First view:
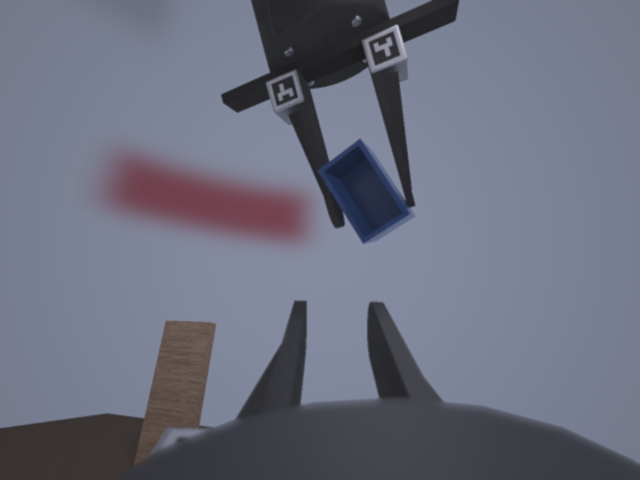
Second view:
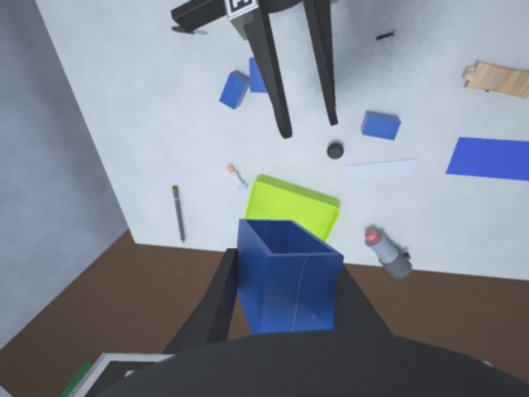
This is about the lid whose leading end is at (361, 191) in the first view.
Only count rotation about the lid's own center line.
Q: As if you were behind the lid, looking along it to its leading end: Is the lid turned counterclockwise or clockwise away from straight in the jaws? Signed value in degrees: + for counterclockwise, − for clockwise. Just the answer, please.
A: -17
